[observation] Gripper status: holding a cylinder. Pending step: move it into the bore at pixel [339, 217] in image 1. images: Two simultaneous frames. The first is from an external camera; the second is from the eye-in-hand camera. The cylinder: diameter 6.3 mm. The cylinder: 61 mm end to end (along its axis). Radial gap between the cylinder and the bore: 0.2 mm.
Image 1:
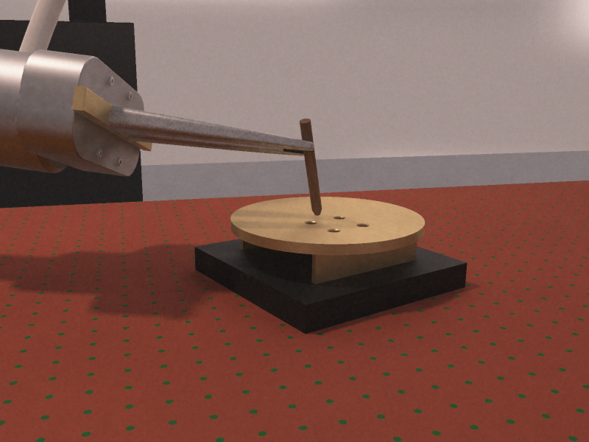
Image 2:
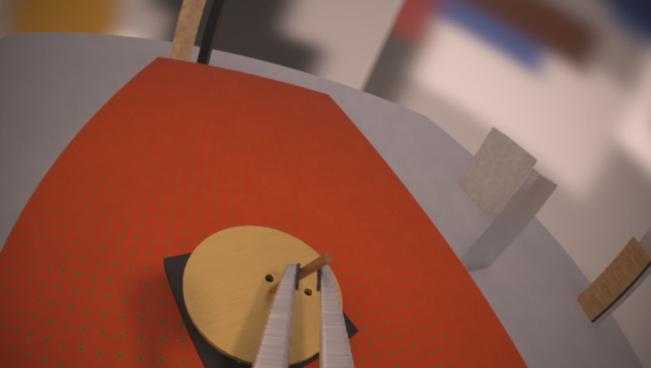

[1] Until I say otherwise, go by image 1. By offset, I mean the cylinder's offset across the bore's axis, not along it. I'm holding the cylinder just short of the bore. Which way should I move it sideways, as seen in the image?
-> Right.
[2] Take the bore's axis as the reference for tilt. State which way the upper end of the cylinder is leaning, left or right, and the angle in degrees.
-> Left, 7 degrees
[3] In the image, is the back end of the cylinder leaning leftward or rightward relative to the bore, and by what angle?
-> Leftward, 7°
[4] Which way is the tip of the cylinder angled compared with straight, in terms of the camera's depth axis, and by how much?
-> Away from the camera, 19°
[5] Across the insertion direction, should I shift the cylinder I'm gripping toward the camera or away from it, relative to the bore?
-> I should shift it away from the camera.
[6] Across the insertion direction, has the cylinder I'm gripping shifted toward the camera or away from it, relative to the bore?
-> It has shifted toward the camera.
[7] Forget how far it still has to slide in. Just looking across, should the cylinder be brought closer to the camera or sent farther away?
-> farther away
